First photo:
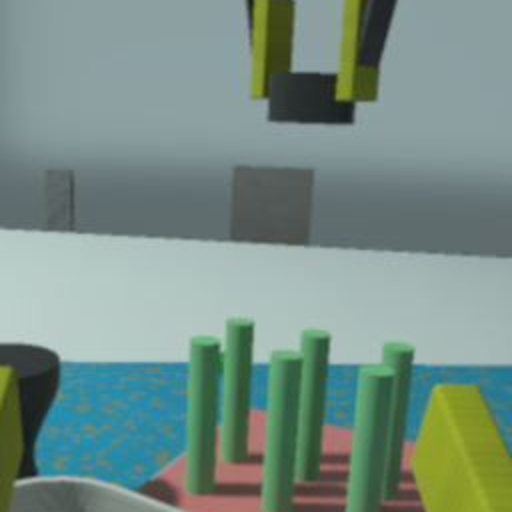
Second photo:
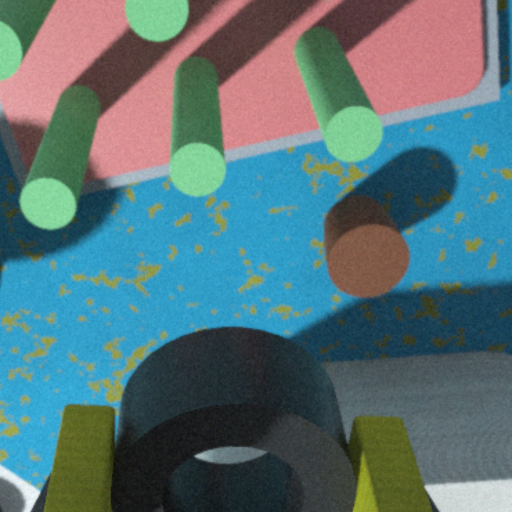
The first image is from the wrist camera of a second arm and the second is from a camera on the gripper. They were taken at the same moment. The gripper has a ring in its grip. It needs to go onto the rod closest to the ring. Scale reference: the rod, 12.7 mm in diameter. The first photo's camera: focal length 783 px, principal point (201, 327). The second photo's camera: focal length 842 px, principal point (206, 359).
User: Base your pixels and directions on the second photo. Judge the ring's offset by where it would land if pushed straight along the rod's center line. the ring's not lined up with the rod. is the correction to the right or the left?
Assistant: to the left
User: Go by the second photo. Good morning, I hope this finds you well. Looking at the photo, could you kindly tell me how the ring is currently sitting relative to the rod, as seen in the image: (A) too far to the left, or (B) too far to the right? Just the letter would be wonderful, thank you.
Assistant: B
